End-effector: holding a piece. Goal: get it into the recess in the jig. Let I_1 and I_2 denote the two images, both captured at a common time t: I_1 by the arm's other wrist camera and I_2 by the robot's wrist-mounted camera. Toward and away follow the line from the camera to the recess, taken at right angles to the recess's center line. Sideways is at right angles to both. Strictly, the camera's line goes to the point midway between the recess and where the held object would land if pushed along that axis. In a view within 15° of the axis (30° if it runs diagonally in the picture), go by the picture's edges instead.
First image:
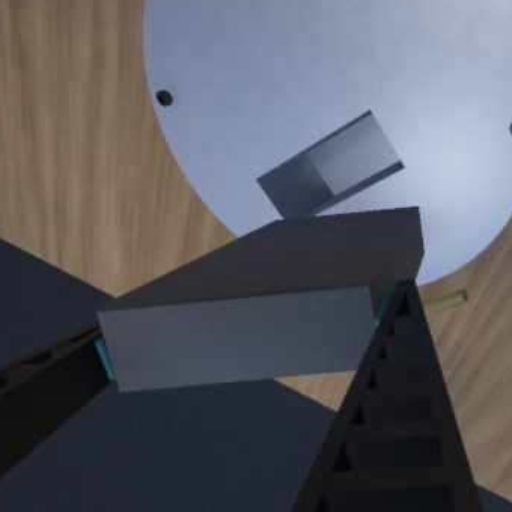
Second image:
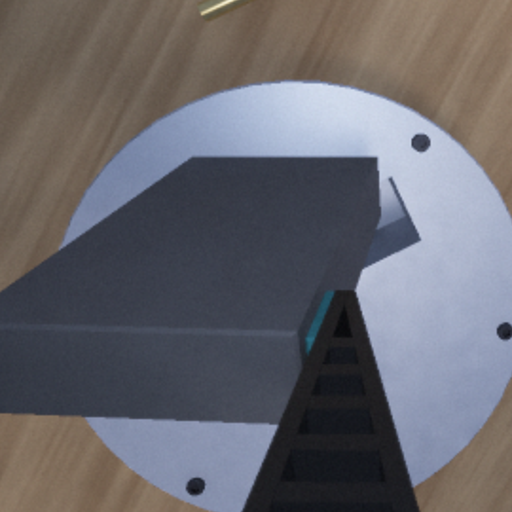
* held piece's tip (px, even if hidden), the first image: (350,236)
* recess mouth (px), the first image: (326,173)
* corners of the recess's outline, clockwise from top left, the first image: (255,179), (370,109), (405,167), (290,228)
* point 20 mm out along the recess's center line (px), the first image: (297,192)
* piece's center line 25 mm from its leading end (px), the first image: (331,254)
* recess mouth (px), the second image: (322,249)
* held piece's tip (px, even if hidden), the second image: (288,185)
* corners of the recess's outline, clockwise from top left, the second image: (218,259), (391,176), (421,240), (254,321)
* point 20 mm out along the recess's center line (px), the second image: (322,268)
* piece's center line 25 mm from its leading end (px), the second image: (259,220)
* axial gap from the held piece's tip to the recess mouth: 8.0 mm
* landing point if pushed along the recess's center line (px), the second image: (289,181)
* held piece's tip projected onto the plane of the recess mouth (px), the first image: (359,227)

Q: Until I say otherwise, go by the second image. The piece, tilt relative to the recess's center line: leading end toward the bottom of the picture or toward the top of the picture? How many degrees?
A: 11° up

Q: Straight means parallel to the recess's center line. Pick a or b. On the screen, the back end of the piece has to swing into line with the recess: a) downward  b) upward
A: b

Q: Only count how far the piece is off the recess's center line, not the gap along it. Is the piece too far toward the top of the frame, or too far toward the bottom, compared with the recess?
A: Too far toward the top

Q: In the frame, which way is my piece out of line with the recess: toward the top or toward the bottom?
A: top

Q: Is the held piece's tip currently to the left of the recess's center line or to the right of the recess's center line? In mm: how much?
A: 9.1 mm left

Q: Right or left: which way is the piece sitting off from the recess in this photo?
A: left

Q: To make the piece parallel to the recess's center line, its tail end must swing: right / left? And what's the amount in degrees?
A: 13° right

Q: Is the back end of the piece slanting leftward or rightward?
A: It slants leftward.

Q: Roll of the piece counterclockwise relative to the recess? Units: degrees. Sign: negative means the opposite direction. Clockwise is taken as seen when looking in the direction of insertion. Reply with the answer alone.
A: -23

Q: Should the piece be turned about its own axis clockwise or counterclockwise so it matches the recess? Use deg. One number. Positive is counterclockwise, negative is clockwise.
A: +23

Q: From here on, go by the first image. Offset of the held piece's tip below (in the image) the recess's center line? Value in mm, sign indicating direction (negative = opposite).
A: +23.4
